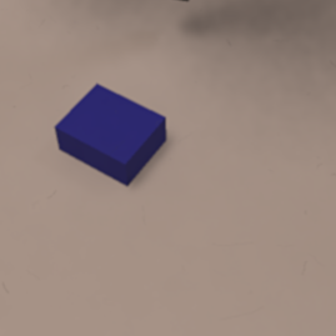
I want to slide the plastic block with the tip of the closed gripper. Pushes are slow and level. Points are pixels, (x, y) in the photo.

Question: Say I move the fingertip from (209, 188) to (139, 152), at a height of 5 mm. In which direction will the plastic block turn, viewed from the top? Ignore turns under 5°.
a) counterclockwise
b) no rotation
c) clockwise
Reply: b
